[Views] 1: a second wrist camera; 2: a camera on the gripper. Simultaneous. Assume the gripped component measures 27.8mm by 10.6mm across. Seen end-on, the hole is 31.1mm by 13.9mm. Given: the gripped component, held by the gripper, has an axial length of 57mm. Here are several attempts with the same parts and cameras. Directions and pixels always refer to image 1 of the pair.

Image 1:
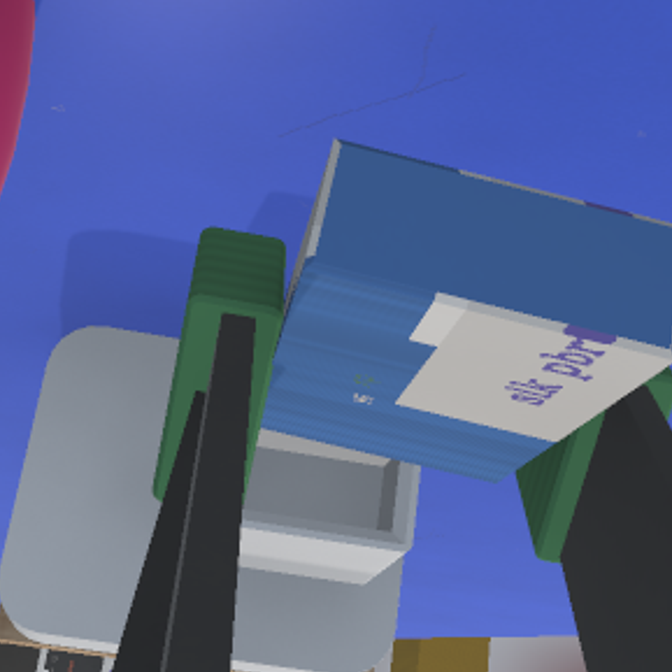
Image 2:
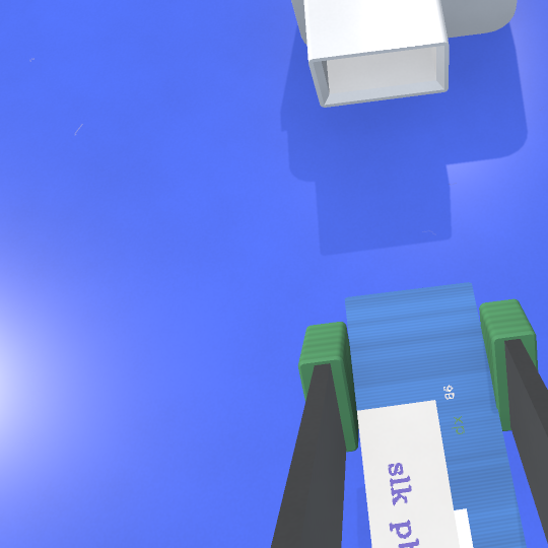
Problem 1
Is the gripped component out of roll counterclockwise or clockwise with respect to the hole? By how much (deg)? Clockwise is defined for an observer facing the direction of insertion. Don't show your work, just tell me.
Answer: 4 degrees clockwise
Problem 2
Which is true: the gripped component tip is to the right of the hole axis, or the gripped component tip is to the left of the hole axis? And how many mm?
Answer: 0 mm
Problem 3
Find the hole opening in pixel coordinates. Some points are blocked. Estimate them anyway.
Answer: (304, 471)
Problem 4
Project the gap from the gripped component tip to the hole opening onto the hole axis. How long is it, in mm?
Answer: 69 mm

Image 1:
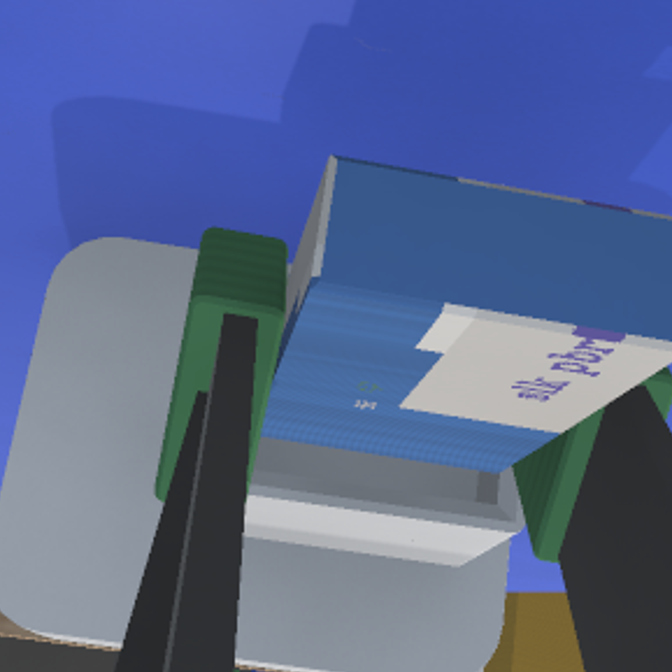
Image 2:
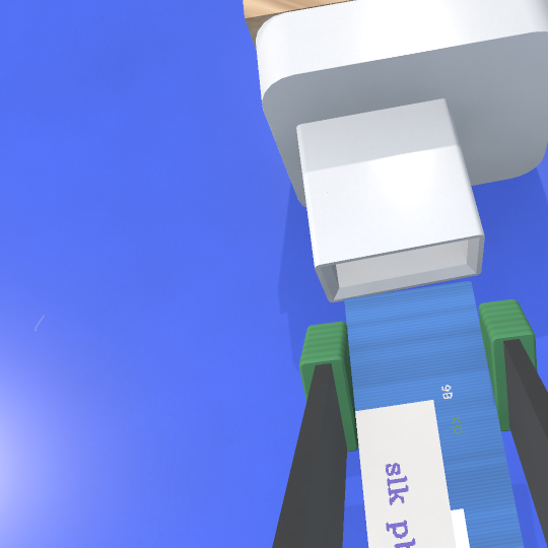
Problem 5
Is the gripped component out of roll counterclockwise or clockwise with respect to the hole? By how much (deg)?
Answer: 0 degrees
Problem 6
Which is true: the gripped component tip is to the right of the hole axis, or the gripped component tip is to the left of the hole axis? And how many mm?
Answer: 0 mm
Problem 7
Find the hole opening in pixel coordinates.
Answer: (375, 423)
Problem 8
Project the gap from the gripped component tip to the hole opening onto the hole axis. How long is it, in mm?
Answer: 7 mm

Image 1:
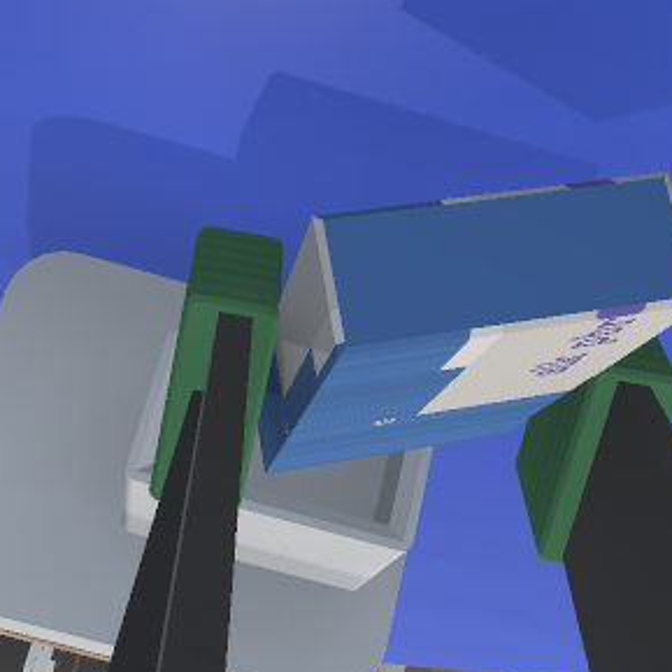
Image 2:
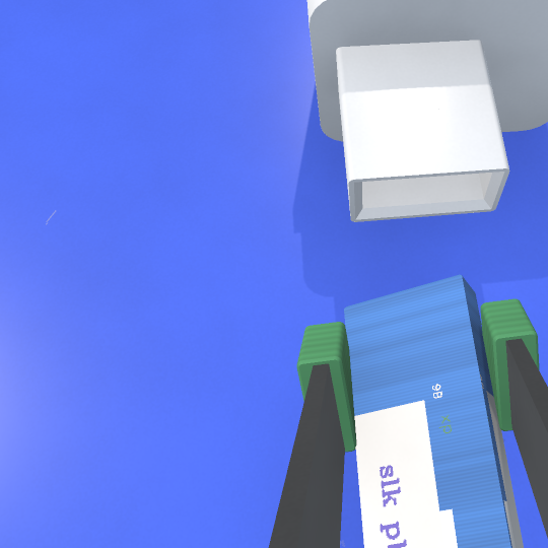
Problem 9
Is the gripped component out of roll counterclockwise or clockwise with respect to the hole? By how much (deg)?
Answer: 24 degrees counterclockwise
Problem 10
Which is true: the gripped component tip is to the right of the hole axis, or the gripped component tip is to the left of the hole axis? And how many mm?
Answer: 7 mm right
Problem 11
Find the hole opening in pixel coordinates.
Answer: (288, 438)
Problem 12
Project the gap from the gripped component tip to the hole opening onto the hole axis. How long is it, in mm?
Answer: 26 mm

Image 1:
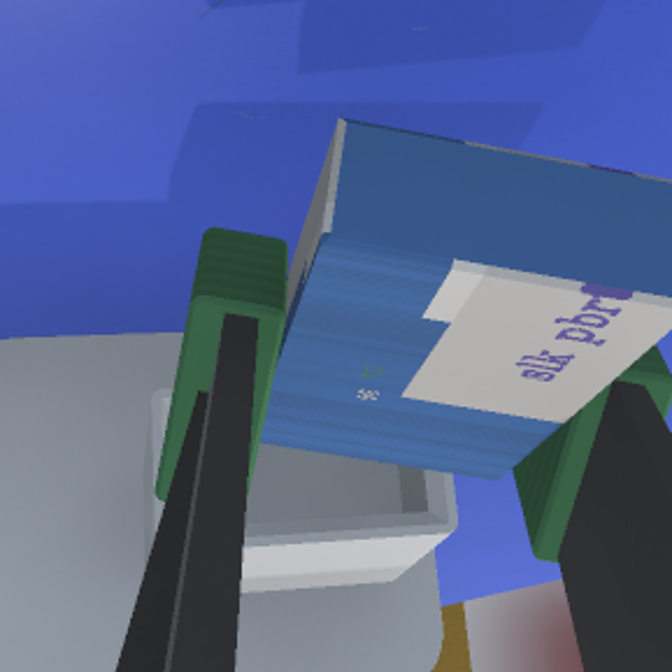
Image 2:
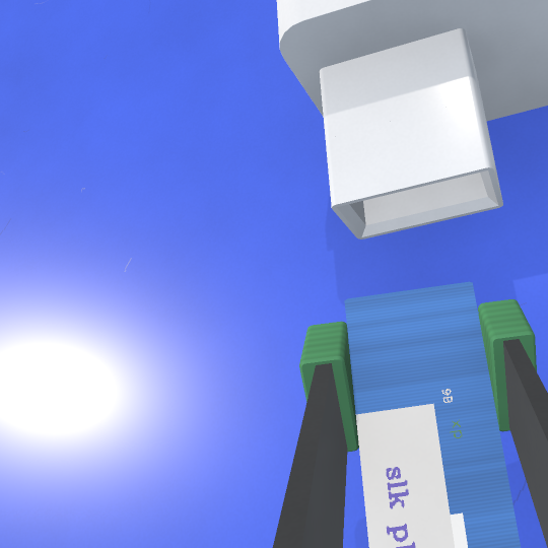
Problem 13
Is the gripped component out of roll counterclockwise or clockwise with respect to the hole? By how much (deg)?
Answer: 12 degrees clockwise
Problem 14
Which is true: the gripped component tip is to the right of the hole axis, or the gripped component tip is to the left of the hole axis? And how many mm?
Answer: 5 mm right
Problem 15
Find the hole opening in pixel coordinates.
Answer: (305, 460)
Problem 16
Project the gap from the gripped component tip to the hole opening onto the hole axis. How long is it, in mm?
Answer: 22 mm

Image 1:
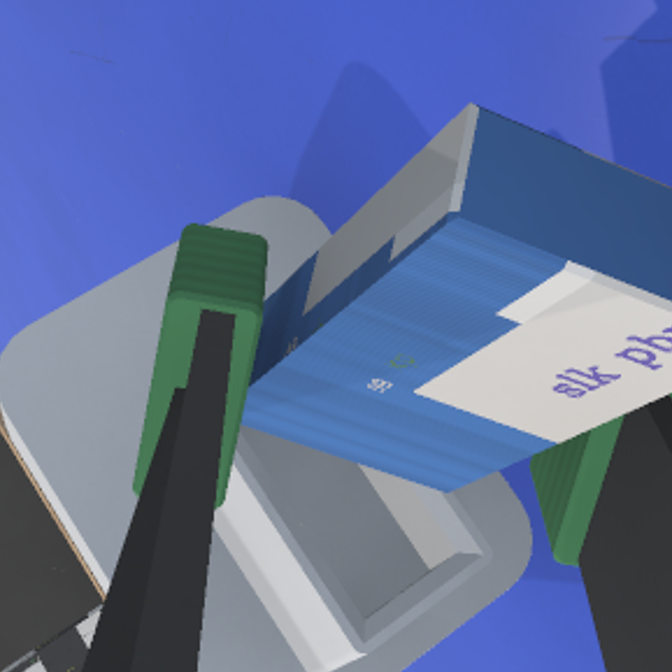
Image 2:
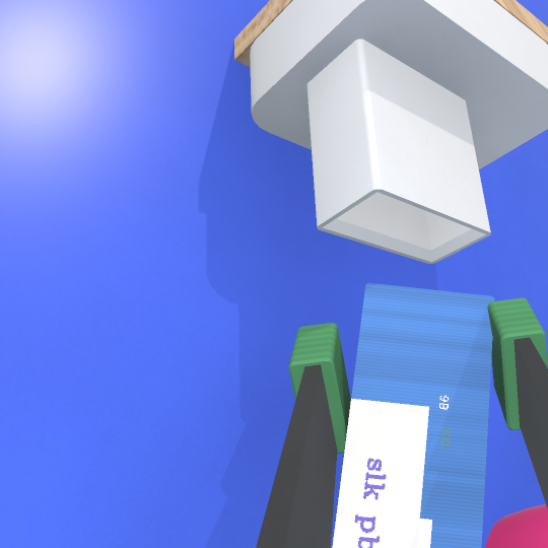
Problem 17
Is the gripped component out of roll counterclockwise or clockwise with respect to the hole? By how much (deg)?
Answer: 42 degrees counterclockwise
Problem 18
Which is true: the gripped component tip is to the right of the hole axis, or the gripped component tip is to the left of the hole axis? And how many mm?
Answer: 2 mm left
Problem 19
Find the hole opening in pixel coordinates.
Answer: (340, 472)
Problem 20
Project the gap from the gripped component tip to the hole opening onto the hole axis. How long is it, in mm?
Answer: 15 mm

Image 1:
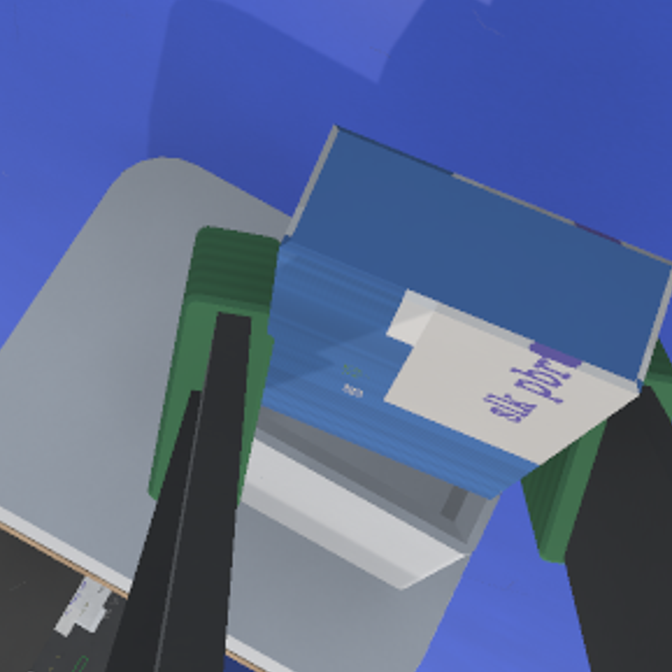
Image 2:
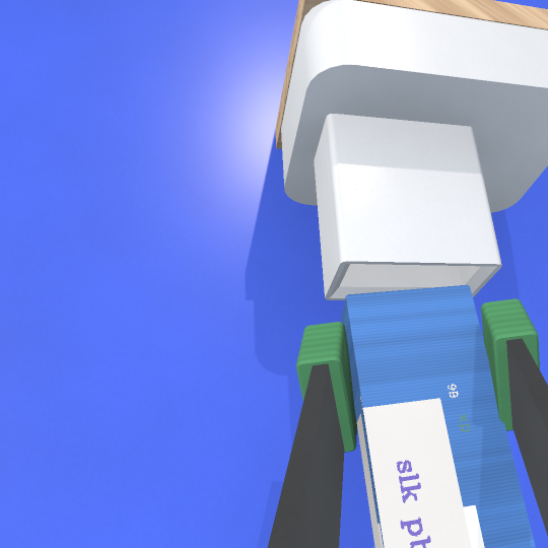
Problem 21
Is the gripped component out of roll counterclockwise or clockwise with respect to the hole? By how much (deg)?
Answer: 6 degrees counterclockwise
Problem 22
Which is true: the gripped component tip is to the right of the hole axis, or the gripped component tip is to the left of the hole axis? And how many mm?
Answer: 2 mm right
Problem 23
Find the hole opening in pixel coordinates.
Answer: (365, 399)
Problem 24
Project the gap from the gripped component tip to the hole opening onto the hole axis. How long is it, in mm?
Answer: 5 mm
